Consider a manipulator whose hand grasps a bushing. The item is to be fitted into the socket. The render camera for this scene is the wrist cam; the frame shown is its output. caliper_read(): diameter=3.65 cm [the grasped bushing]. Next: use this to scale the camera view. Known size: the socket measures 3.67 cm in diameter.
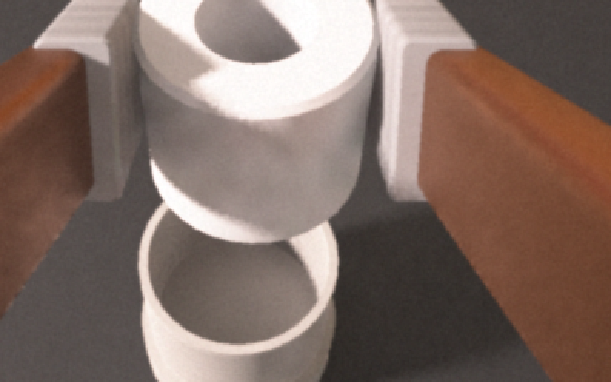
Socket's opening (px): (238, 255)
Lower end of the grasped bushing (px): (255, 153)
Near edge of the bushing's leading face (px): (255, 242)
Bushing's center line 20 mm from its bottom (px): (255, 75)
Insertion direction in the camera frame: [-0.01, 0.62, 0.78]
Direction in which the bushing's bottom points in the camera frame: [0.00, 0.68, 0.73]
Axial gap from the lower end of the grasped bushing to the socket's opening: 30.5 mm
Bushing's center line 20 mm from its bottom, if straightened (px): (257, 82)
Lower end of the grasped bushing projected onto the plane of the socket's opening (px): (253, 235)
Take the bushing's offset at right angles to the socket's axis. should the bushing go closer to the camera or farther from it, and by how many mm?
closer to the camera, 4.6 mm
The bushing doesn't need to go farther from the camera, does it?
No, it doesn't.
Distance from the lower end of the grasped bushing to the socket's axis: 5.6 mm
